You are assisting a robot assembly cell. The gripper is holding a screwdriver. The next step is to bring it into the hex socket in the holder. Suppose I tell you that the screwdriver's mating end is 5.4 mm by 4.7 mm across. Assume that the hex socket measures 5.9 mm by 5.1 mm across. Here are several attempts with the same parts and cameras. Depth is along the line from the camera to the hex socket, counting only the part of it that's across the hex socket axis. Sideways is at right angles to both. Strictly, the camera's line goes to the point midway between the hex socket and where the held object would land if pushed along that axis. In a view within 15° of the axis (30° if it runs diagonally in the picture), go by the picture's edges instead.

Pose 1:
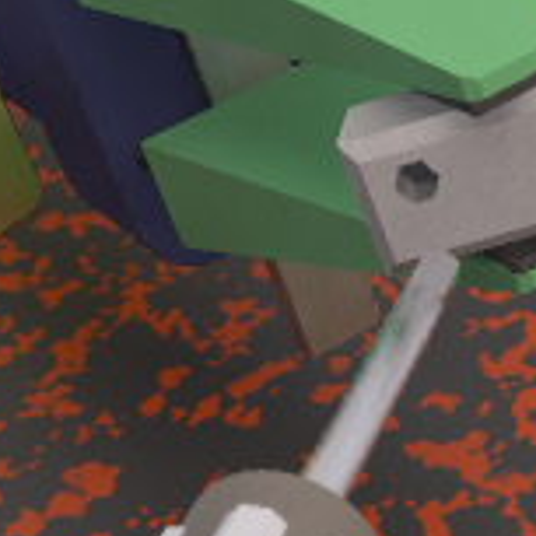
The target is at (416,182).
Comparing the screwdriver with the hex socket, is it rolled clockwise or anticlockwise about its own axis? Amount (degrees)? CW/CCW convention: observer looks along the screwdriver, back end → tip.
Anticlockwise, 1 degree
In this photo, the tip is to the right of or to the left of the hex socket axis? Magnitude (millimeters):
Right, 4.8 mm
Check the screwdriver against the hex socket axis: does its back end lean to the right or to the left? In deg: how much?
Left, 10 degrees
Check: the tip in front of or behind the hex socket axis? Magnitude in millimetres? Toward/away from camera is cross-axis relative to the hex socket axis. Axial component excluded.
Behind, 9.3 mm
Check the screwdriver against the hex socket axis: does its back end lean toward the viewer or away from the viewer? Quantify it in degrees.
Away, 5 degrees
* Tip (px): (441,266)
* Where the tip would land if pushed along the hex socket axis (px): (442,257)
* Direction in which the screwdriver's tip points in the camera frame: [0.19, -0.60, 0.78]

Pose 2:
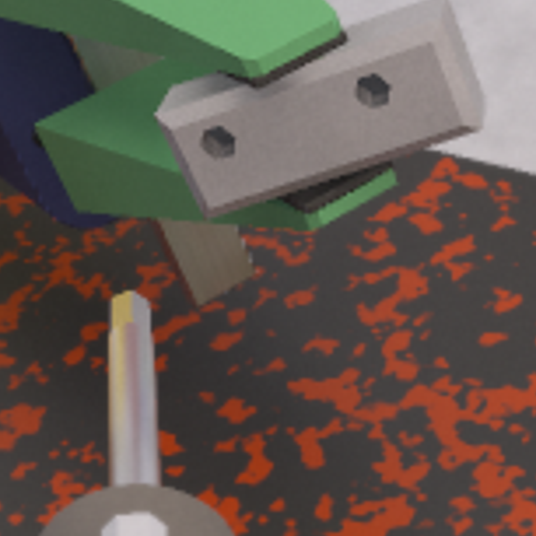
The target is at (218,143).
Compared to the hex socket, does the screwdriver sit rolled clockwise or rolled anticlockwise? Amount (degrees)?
Clockwise, 1 degree
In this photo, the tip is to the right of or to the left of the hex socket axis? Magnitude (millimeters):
Left, 1.0 mm
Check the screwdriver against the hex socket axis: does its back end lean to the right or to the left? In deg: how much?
Right, 11 degrees
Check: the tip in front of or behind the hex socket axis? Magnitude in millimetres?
Behind, 1.1 mm
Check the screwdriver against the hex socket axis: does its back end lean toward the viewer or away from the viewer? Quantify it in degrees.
Toward, 7 degrees
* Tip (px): (129,308)
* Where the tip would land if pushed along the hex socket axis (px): (209,145)
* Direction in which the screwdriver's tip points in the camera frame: [-0.23, -0.54, 0.81]

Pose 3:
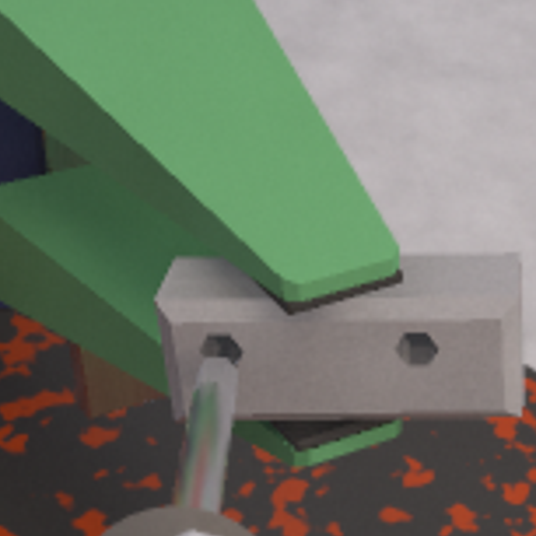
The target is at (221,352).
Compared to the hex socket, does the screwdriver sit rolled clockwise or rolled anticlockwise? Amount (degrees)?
0 degrees
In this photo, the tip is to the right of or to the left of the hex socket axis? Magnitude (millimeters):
Right, 0.6 mm
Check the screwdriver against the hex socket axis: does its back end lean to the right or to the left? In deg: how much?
Right, 4 degrees
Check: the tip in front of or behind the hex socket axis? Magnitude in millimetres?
Behind, 1.1 mm
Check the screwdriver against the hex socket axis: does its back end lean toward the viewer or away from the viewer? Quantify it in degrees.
Toward, 9 degrees
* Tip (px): (218,373)
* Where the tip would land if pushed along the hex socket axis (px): (222,360)
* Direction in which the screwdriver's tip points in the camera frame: [-0.13, -0.46, 0.88]
